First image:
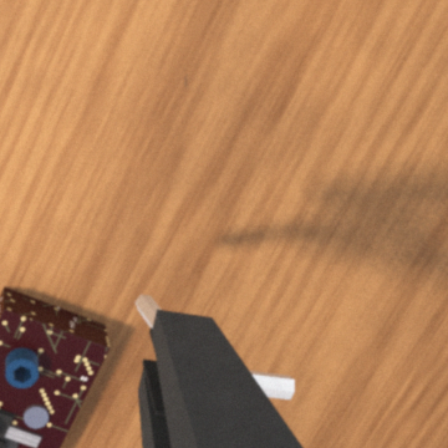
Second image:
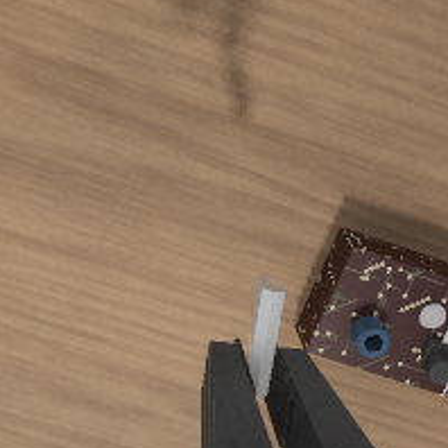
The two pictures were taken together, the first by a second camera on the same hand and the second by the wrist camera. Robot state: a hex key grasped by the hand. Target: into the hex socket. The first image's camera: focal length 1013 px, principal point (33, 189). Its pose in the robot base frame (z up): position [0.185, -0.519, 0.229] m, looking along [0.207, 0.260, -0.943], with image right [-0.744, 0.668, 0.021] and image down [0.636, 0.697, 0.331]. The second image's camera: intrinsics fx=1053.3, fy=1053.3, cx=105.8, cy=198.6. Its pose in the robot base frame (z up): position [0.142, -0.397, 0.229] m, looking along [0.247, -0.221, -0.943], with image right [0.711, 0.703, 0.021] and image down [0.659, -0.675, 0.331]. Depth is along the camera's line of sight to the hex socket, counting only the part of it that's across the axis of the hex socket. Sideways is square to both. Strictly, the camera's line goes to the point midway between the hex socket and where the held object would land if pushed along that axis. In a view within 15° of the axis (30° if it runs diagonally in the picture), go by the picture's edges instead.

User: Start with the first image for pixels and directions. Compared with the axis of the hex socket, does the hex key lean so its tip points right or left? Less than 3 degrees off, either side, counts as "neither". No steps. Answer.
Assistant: Left

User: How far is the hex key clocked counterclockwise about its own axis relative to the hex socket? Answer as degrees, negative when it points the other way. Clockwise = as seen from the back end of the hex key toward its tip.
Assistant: 13

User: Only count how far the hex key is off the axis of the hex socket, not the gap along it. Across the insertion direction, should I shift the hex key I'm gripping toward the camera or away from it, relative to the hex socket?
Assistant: I should shift it away from the camera.

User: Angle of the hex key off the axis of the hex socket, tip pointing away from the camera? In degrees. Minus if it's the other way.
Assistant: 9

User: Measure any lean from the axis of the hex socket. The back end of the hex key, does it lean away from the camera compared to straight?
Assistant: No
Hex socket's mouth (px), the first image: (22, 374)
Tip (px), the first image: (144, 302)
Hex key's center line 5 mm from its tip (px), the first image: (149, 309)
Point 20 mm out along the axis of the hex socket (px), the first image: (23, 421)
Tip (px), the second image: (262, 283)
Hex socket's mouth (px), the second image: (373, 343)
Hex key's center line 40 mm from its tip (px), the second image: (258, 367)
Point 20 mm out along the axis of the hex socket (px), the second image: (398, 388)
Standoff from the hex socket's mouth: 20 mm
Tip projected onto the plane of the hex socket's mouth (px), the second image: (247, 246)
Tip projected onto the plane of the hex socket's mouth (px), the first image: (133, 264)

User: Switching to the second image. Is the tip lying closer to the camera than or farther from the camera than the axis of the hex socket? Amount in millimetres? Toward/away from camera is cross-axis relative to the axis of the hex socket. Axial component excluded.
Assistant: Closer, 34 mm
